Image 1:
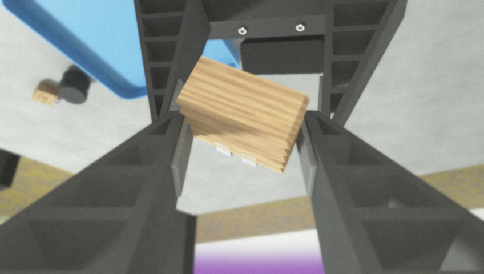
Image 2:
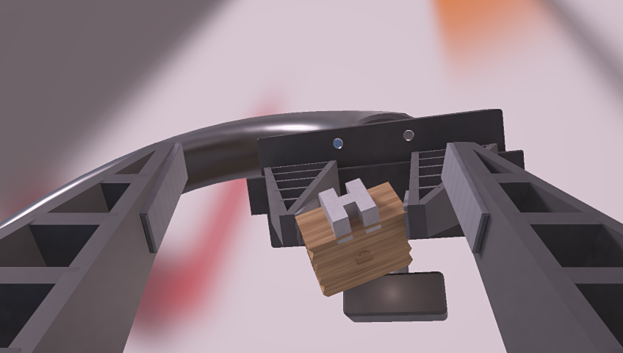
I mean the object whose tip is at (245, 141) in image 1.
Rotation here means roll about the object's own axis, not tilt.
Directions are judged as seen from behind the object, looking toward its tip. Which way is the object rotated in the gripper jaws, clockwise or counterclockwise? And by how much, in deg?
24° clockwise
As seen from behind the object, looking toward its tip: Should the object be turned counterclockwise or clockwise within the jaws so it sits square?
Counterclockwise
